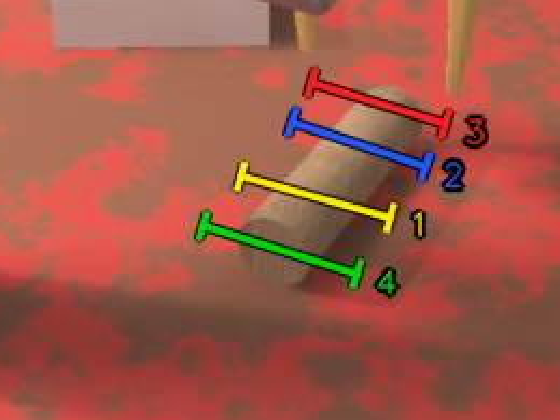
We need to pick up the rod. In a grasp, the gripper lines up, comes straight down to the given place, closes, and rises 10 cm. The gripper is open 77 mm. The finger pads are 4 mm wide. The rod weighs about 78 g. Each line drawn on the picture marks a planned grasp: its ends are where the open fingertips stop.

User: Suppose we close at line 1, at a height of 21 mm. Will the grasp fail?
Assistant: No.
